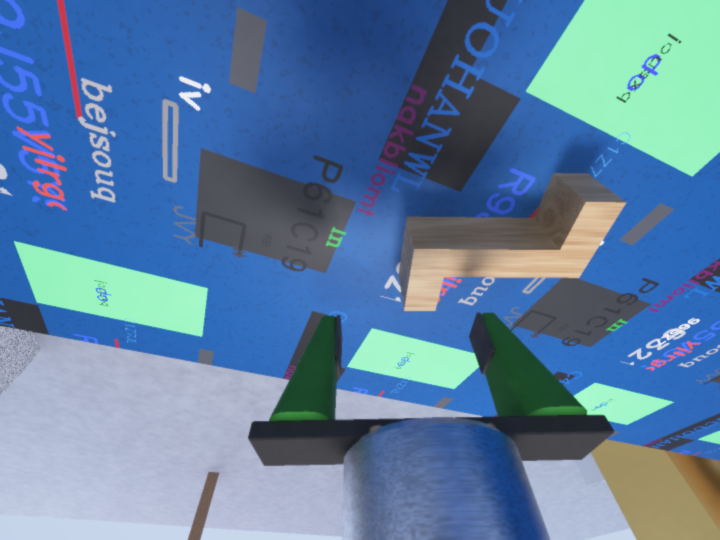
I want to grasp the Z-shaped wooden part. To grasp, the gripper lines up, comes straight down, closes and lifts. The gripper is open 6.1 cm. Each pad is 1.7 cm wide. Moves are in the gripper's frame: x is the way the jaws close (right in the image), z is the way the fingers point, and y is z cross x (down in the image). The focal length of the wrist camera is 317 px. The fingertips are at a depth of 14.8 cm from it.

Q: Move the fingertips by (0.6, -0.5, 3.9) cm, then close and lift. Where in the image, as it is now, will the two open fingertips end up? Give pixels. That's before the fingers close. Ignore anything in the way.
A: (354, 264) and (465, 262)

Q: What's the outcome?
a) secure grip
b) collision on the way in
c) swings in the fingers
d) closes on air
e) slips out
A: b
